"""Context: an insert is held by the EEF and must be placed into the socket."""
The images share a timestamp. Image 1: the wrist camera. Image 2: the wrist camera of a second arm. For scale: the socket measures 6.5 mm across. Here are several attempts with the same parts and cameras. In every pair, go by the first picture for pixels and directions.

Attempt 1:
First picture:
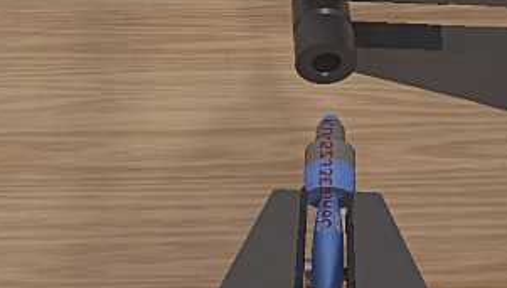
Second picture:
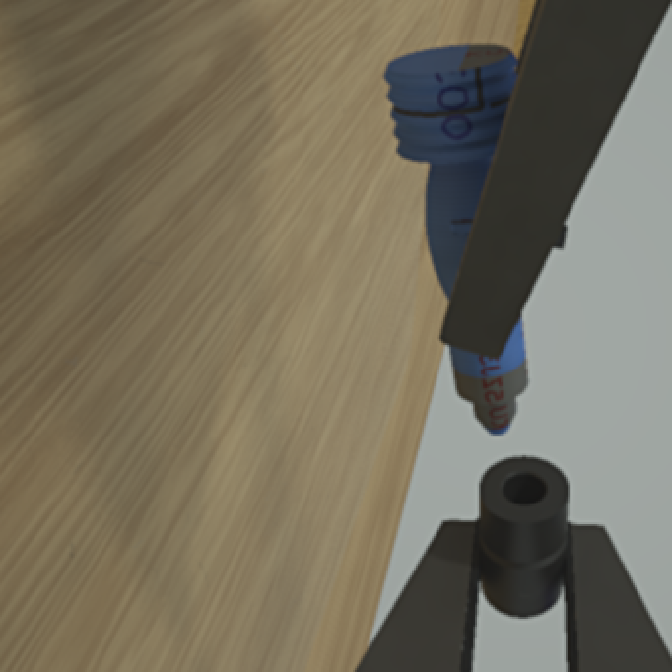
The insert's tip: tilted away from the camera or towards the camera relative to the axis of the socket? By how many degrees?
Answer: 6° towards
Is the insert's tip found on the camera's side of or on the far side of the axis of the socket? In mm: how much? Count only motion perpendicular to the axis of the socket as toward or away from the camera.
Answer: 4 mm to the far side
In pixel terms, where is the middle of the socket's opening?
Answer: (326, 64)
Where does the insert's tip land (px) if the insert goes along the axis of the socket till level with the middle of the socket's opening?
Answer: (326, 75)
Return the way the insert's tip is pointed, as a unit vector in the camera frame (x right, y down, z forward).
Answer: [0.04, -0.77, 0.64]
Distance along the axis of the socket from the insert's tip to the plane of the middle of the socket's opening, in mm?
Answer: 12 mm

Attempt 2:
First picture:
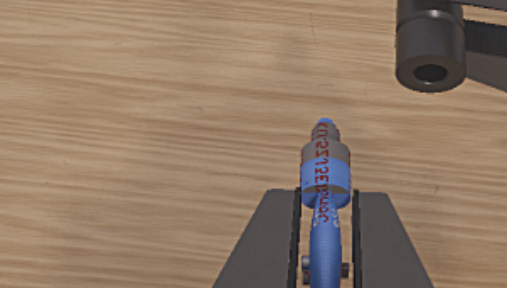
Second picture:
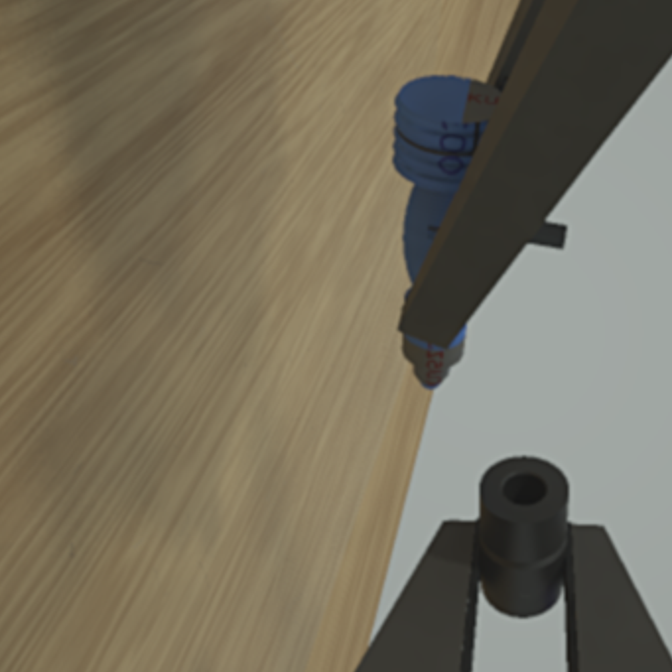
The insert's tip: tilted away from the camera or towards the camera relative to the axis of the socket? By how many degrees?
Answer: 7° away
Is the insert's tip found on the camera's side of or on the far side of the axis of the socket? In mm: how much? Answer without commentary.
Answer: 16 mm to the far side
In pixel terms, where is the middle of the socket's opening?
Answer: (430, 74)
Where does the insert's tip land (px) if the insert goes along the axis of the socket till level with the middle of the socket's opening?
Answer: (326, 110)
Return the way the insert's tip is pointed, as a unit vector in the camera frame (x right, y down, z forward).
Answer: [0.02, -0.71, 0.71]
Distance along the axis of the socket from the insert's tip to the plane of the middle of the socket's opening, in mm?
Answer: 3 mm

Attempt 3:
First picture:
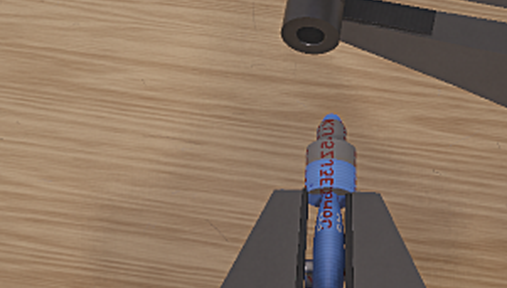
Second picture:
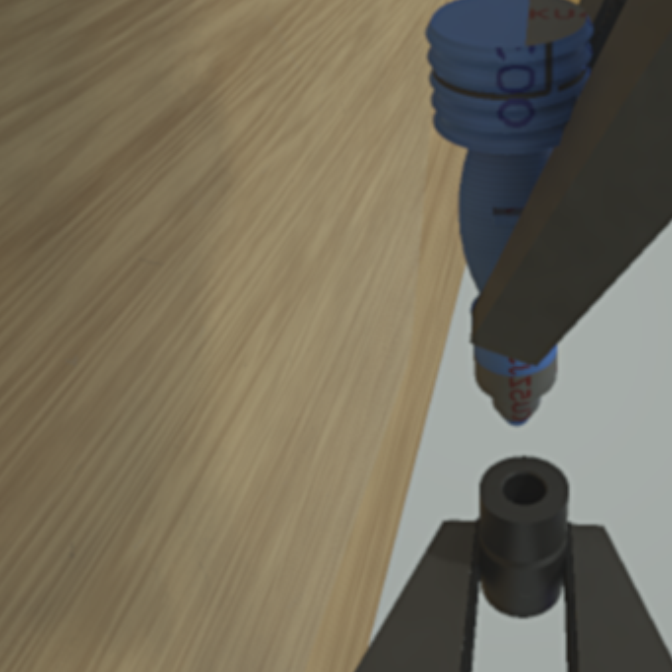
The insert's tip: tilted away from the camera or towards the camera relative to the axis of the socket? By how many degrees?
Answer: 1° towards
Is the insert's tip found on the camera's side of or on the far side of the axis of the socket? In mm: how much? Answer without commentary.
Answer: 1 mm to the far side
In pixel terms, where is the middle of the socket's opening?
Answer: (310, 36)
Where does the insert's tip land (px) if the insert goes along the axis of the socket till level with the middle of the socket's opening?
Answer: (340, 42)
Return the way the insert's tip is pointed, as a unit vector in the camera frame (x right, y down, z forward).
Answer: [0.05, -0.78, 0.63]
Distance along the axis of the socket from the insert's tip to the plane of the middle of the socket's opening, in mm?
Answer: 20 mm

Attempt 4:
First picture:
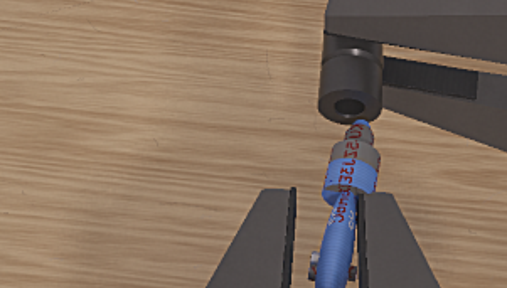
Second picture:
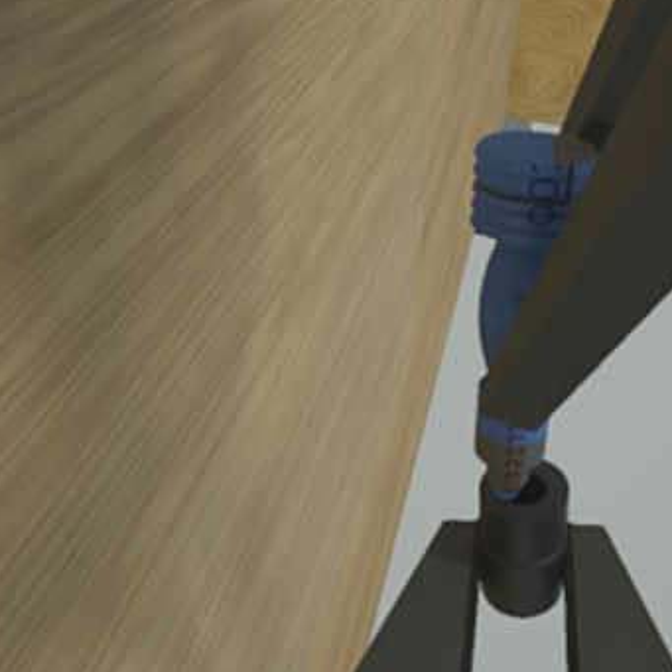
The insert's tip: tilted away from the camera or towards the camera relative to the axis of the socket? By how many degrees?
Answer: 4° away
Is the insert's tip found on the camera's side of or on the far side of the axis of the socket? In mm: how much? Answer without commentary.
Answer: 3 mm to the far side
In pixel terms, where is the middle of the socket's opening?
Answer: (349, 108)
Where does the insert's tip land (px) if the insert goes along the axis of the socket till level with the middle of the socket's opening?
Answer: (362, 116)
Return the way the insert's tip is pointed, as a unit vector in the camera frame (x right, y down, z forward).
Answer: [0.22, -0.69, 0.69]
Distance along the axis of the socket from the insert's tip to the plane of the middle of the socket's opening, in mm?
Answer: 2 mm

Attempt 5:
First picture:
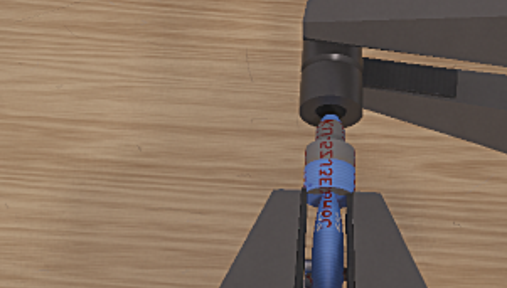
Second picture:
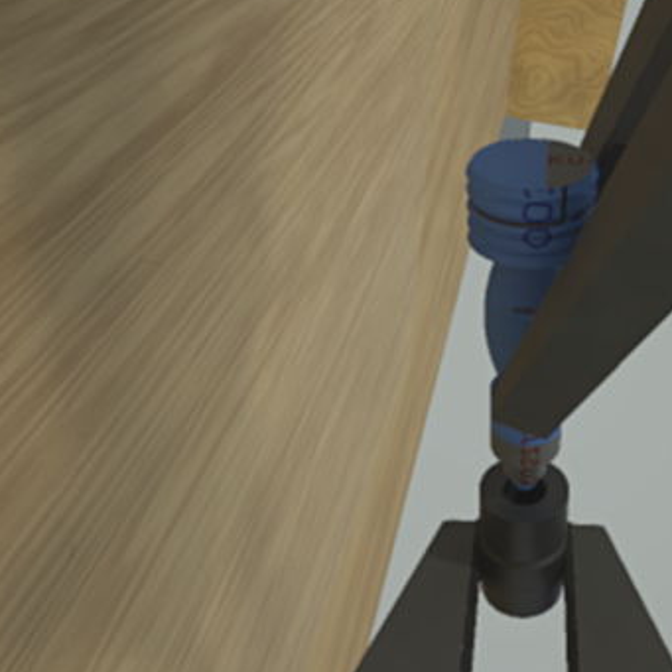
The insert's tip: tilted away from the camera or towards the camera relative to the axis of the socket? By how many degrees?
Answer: 0°
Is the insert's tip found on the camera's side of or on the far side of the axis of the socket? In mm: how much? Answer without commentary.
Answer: 0 mm
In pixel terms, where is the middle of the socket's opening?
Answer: (330, 112)
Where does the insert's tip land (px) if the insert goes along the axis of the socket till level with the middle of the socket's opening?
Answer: (330, 112)
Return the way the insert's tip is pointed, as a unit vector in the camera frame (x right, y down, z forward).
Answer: [0.04, -0.77, 0.64]
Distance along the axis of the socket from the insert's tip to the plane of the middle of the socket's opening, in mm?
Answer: 1 mm

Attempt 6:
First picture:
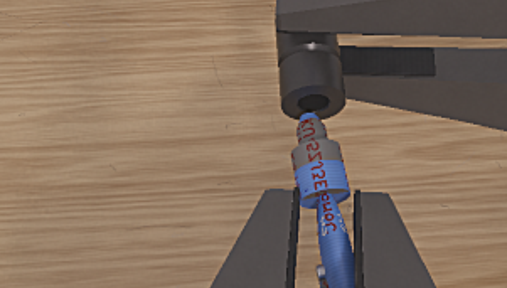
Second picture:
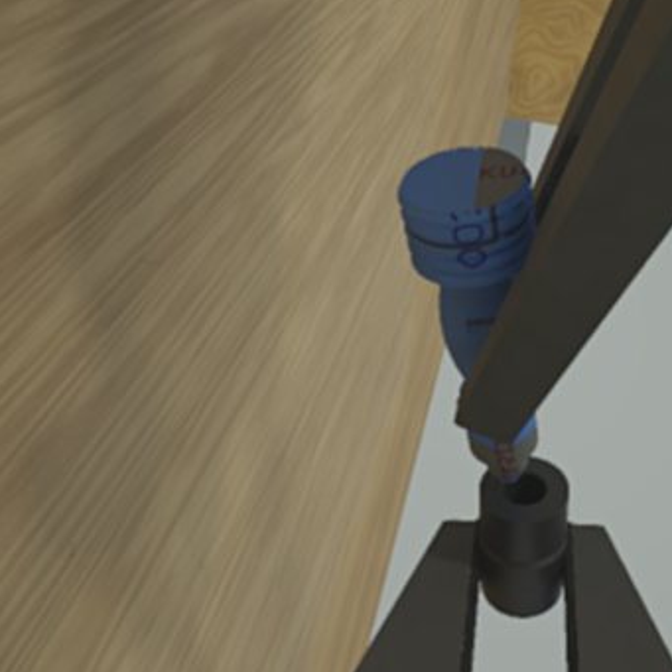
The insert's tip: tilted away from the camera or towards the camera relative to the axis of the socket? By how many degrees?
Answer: 6° towards
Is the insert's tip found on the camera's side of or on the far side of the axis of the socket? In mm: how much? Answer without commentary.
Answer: 2 mm to the far side
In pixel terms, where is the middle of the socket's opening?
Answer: (313, 103)
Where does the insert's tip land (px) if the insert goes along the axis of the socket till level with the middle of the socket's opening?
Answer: (307, 110)
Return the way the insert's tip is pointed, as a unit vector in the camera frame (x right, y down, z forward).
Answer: [-0.18, -0.81, 0.56]
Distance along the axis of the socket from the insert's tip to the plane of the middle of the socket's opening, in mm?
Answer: 1 mm
